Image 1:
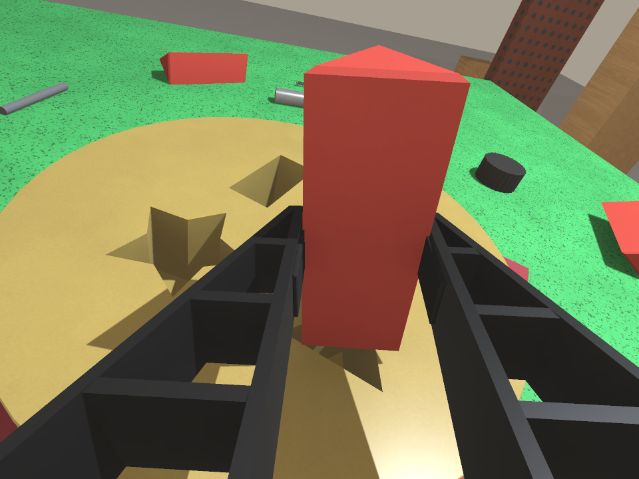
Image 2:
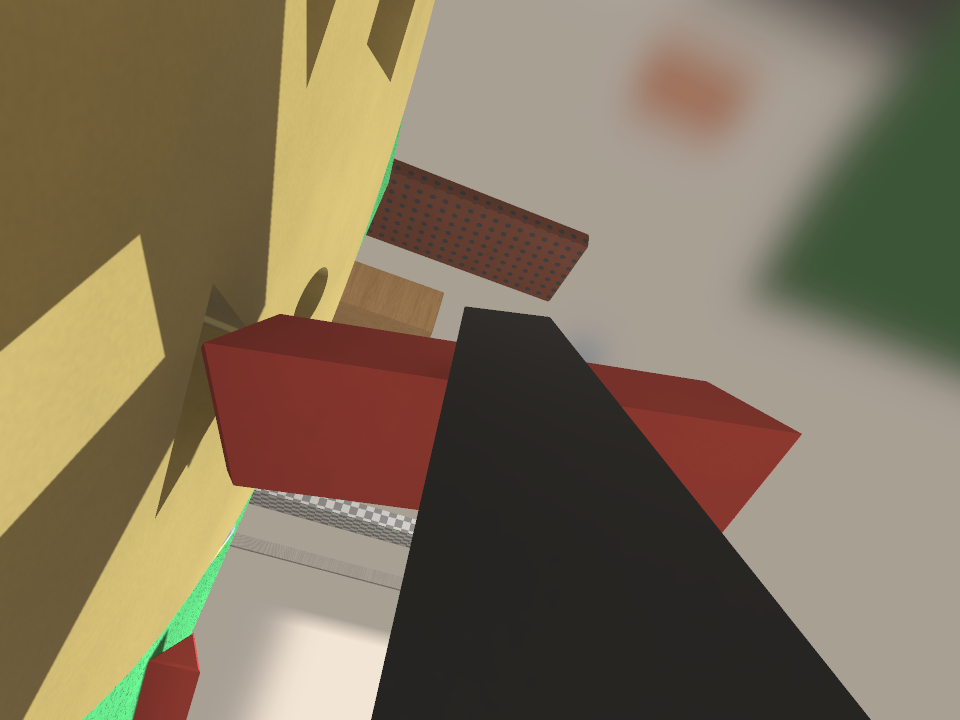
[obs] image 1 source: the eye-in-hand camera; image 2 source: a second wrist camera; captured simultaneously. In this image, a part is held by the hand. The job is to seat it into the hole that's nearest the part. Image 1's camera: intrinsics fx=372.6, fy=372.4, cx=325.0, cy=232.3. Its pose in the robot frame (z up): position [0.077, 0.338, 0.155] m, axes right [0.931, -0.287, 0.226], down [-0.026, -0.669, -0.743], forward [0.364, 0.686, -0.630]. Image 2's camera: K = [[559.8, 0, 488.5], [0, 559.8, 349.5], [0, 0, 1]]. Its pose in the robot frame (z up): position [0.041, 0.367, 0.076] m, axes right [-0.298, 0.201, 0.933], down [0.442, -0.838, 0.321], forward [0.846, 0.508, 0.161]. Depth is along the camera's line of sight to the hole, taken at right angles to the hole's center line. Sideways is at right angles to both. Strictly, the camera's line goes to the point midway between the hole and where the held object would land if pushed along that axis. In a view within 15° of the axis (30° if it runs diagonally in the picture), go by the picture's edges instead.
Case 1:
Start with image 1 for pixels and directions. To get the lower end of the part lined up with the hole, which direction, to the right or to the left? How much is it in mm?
0 mm

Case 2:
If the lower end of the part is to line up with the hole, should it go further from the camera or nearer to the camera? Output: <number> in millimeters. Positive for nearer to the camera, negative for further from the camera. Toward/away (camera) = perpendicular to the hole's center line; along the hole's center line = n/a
3

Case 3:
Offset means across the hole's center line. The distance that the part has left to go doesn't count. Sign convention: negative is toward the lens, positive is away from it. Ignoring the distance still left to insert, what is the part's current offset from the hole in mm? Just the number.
3

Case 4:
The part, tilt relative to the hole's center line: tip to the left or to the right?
right

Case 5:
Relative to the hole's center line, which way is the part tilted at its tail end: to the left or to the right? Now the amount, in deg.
left, 11°

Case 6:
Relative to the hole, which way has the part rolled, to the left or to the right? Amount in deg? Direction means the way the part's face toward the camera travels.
right, 24°
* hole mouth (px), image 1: (344, 337)
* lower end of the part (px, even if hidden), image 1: (349, 327)
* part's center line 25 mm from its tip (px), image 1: (356, 272)
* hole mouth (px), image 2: (213, 381)
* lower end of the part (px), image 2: (235, 379)
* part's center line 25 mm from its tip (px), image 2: (396, 403)
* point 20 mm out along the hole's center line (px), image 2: (343, 421)
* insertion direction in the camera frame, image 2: [-0.93, -0.32, -0.16]
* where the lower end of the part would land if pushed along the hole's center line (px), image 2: (220, 375)
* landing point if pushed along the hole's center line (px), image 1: (347, 331)

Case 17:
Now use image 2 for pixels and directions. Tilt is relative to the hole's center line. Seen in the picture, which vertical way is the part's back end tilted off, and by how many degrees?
Up, 9°

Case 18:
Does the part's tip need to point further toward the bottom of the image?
No
